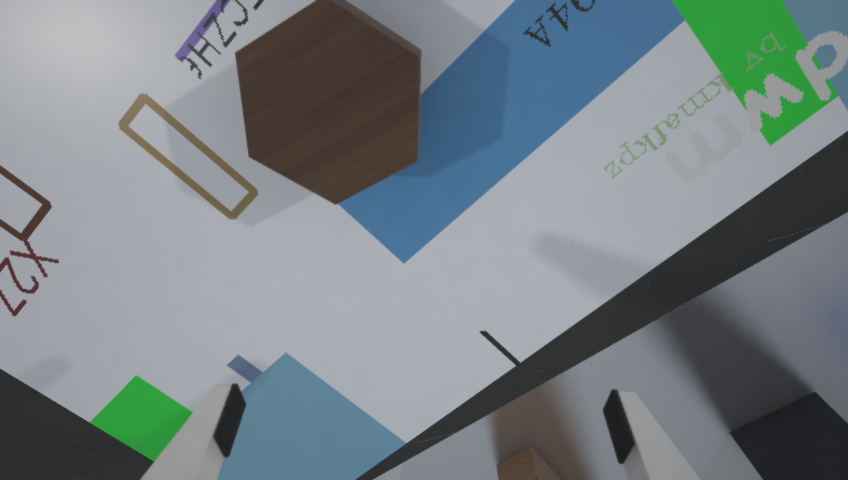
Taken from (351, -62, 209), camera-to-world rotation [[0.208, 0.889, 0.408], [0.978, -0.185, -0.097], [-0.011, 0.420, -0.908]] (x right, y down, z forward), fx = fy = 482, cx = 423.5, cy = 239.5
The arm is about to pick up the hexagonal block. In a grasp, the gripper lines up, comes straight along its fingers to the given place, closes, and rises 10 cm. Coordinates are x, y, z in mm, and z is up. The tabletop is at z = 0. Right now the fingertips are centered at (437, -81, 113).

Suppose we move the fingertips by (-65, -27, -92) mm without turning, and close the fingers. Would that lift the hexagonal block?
Yes.

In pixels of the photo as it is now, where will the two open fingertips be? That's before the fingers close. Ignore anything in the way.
(198, 104) and (444, 107)

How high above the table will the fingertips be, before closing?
22 mm
